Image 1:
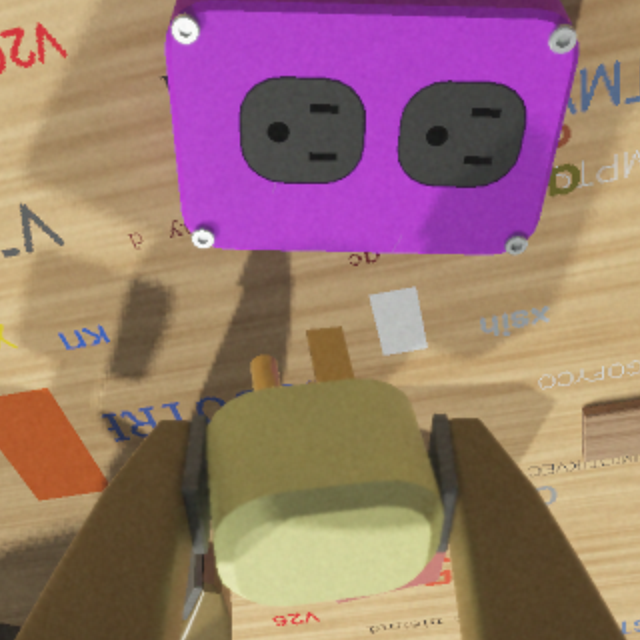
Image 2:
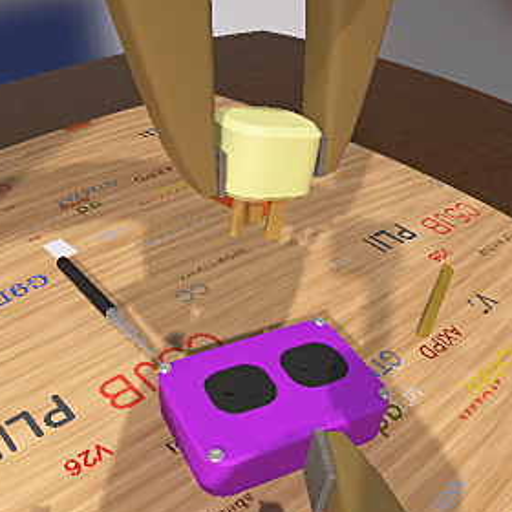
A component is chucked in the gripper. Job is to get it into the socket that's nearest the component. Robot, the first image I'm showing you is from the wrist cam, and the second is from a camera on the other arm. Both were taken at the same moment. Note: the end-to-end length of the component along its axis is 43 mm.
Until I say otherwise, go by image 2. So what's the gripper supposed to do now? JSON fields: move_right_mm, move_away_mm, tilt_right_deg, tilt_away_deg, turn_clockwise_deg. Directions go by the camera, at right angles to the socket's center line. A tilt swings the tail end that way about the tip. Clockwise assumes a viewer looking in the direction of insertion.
{"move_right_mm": -0.8, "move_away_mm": 1.5, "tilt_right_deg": -7, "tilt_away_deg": -4, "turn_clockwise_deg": 2}
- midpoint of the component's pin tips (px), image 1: (295, 359)
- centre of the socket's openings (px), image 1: (302, 132)
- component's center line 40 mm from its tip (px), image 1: (329, 541)
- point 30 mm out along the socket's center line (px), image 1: (300, 201)
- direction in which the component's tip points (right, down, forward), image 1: [-0.14, -0.71, 0.69]
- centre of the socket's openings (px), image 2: (240, 387)
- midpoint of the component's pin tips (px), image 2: (248, 233)
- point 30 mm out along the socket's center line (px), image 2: (243, 335)
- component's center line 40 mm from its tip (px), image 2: (266, 125)
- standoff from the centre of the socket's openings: 79.0 mm
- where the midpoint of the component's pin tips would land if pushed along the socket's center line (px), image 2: (242, 390)
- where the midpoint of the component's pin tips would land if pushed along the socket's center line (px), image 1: (302, 139)
